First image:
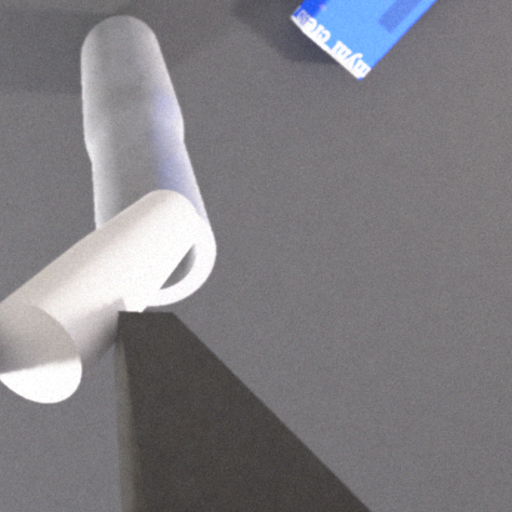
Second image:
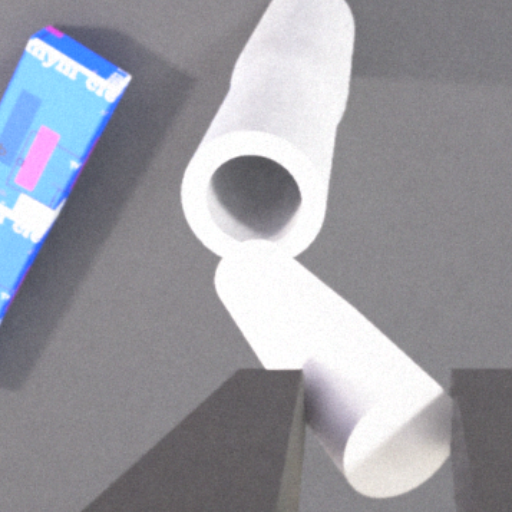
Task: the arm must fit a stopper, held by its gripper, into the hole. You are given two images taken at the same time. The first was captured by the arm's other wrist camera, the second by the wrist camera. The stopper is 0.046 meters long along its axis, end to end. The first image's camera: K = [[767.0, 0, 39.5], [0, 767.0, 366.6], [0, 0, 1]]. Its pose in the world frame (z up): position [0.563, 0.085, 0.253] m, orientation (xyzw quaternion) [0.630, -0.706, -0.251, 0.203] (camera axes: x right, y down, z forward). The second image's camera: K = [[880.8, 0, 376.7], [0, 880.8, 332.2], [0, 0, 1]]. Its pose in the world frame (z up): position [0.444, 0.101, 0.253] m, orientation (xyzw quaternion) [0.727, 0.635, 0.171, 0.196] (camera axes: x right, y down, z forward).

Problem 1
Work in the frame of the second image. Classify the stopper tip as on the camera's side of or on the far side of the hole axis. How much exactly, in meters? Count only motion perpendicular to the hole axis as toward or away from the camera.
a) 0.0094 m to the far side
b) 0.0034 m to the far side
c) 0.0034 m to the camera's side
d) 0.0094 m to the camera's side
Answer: a
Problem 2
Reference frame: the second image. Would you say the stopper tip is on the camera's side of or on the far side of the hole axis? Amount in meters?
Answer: Far side, 0.0094 m
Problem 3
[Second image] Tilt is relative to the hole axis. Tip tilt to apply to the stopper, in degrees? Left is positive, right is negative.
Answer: -27.3°
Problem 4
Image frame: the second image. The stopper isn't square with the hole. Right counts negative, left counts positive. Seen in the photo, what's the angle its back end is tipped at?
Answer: -27.3°
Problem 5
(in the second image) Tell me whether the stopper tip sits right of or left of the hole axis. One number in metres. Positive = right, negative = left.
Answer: 0.0030
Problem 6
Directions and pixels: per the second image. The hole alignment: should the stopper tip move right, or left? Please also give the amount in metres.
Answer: Left, 0.0030 m
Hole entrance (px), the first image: (156, 256)
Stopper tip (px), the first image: (166, 222)
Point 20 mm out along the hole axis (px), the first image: (167, 316)
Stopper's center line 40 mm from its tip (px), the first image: (52, 332)
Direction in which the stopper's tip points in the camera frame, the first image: [0.50, -0.50, 0.70]
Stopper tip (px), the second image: (252, 275)
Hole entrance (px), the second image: (253, 201)
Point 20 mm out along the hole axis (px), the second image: (235, 257)
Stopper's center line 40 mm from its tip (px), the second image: (378, 415)
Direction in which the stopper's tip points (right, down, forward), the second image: [-0.48, -0.46, 0.75]
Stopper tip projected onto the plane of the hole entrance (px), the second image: (256, 259)
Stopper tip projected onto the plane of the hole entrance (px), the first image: (163, 207)
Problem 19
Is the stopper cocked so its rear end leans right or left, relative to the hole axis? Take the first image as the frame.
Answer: Left
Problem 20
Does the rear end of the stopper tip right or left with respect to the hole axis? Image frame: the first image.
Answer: Left
